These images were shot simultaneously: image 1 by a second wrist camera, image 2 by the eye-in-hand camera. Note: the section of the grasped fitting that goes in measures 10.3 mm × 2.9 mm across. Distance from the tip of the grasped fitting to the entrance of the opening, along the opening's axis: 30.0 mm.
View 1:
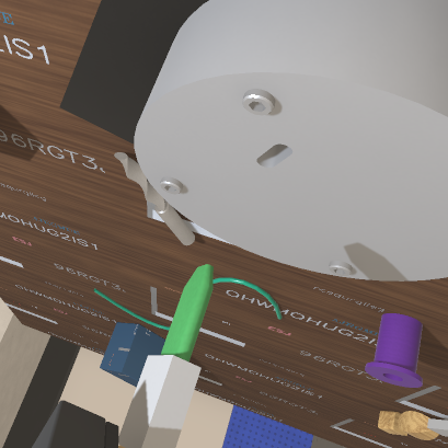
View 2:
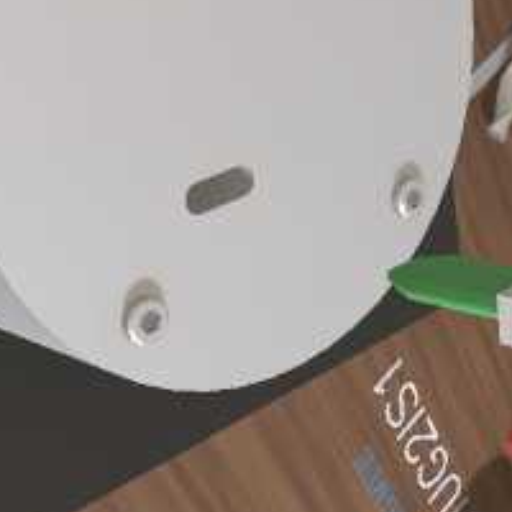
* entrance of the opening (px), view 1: [274, 156]
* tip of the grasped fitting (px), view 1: [205, 267]
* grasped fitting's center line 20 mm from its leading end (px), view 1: [172, 363]
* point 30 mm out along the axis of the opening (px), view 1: [237, 278]
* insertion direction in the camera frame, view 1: [0.35, -0.83, 0.44]
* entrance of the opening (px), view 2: [220, 189]
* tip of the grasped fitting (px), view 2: [402, 270]
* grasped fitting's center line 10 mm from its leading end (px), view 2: [467, 284]
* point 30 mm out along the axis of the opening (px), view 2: [382, 227]
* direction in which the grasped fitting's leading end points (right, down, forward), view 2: [-0.78, -0.16, 0.61]
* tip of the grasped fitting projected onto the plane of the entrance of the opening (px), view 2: [241, 228]
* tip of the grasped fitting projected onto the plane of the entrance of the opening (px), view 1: [244, 147]
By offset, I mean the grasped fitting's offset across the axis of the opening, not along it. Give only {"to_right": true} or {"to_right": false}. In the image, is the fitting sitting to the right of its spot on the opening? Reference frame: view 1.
{"to_right": false}
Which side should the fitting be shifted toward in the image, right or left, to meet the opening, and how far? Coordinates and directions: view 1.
Right, 6.8 mm
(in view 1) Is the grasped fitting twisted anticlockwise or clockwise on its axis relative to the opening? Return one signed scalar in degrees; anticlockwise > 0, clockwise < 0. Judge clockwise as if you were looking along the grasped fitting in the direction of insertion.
-3
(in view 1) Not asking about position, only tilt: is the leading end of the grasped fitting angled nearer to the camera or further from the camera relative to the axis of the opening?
nearer
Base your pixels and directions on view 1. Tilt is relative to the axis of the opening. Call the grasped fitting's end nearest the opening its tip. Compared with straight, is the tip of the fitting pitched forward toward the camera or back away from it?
The tip is pitched forward toward the camera.
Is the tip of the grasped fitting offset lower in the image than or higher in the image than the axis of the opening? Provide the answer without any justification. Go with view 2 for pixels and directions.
lower
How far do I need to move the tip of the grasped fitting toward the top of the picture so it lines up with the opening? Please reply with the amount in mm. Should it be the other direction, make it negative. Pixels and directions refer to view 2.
4.4
